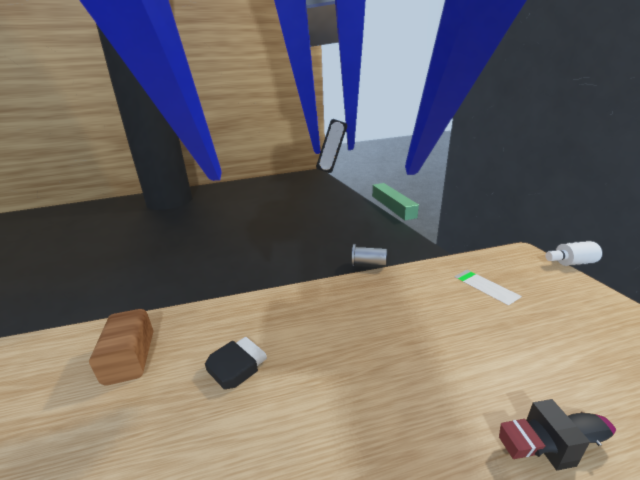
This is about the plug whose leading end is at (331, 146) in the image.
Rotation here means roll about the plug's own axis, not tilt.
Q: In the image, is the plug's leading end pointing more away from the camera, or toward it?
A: toward
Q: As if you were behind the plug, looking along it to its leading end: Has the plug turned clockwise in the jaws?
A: no
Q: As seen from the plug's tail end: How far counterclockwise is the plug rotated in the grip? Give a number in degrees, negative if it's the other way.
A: +24.1
